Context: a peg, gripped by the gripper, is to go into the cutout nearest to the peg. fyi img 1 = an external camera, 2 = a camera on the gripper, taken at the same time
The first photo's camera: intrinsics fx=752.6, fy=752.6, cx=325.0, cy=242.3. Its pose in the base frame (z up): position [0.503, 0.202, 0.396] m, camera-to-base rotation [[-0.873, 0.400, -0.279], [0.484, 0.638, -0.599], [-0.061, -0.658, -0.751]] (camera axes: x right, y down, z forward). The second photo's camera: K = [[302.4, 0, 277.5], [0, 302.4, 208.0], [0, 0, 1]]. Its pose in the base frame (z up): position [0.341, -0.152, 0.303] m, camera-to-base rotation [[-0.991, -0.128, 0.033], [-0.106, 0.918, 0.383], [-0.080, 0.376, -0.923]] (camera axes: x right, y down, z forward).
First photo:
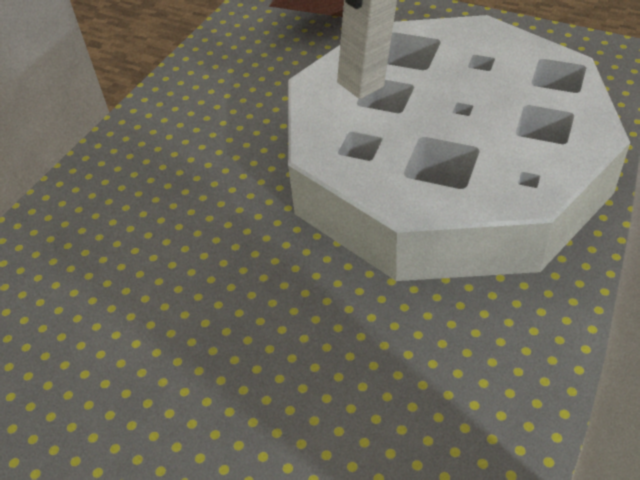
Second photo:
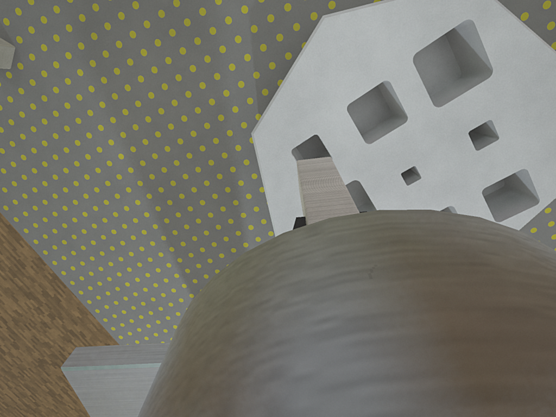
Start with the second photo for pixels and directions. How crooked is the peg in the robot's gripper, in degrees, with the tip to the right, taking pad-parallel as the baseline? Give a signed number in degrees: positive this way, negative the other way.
-2

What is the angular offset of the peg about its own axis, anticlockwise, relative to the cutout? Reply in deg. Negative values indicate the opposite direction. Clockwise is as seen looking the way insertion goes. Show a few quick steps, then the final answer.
Across its tip, its midline runs from (299,176) to (330,172)
Matched to the cutout, that would run from (301,182) to (328,166)
So it's rolled about 28° clockwise
Answer: -28

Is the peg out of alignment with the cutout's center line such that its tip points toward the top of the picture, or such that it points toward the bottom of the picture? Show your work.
Tip at (314,174)
30 mm back along its center line: (321,196)
If it were straight, that would be at (316,190)
The difference has a component of 5.3 px toward the bottom of the picture
At about 1.92 px/mm, that's 5.3 / 1.92 = 2.8 mm
Its rear end leans asin(2.8 / 30) = 5° that way, so its tip points toward the top of the picture
Answer: Up

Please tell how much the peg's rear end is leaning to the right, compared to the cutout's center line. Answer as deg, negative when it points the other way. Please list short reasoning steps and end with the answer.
Tip at (314,174)
30 mm back along its center line: (321,196)
If it were straight, that would be at (316,190)
The difference has a component of 5.1 px to the right
At about 2.04 px/mm, that's 5.1 / 2.04 = 2.5 mm
Its rear end leans asin(2.5 / 30) = 5° that way, so its tip points to the left
Answer: 5

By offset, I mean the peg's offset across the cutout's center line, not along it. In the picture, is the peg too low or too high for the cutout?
It's too low in the picture.
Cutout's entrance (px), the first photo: (360,145)
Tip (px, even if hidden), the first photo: (360,84)
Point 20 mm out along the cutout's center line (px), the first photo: (359,120)
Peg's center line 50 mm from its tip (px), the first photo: (369,8)
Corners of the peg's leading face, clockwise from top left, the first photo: (338,82), (361,71), (382,86), (359,99)
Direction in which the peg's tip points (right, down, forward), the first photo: [-0.06, 0.64, 0.77]
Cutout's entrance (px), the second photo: (311,155)
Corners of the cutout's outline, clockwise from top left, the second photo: (289,150), (316,133), (333,159), (306,176)
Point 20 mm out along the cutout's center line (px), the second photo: (312,161)
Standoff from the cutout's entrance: 46.3 mm
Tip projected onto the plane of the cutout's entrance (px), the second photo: (312,156)
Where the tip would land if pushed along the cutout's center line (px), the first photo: (362,145)
